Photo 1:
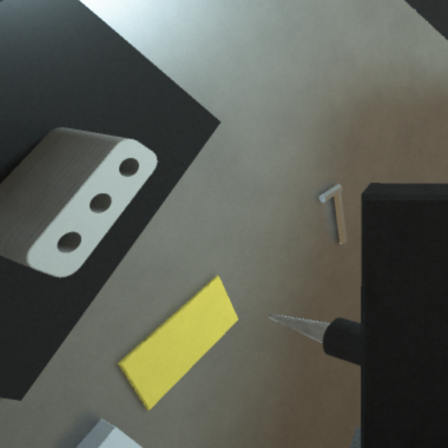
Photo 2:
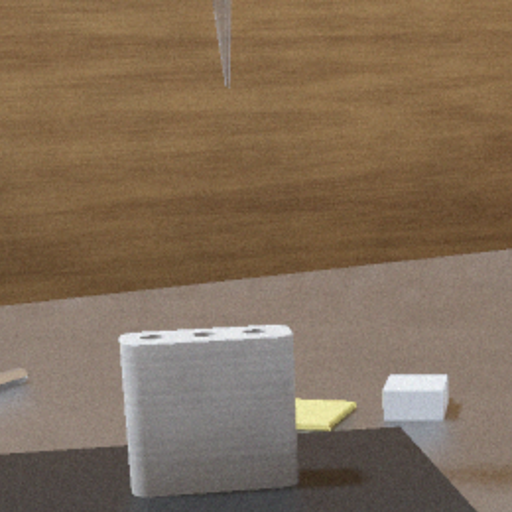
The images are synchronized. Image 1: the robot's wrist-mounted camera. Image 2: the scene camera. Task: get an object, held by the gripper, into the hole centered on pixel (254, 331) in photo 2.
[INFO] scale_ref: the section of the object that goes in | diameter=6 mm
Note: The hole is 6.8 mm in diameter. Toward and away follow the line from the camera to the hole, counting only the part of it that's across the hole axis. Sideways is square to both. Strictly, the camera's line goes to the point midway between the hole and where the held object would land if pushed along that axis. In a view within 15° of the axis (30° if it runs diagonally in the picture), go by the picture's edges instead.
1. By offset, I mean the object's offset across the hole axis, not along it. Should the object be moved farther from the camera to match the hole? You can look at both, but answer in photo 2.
No
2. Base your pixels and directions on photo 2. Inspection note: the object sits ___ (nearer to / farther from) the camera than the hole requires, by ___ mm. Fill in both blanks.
Farther from, 30.4 mm
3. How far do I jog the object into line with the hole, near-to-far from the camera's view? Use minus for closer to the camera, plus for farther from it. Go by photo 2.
-30.4 mm
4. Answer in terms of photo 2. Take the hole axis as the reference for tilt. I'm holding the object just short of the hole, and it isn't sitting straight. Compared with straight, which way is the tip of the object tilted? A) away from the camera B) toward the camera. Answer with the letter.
A
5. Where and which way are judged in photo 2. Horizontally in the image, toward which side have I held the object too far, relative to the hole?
The left.
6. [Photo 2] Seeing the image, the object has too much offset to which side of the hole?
The left
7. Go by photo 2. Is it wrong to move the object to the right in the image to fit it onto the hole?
No
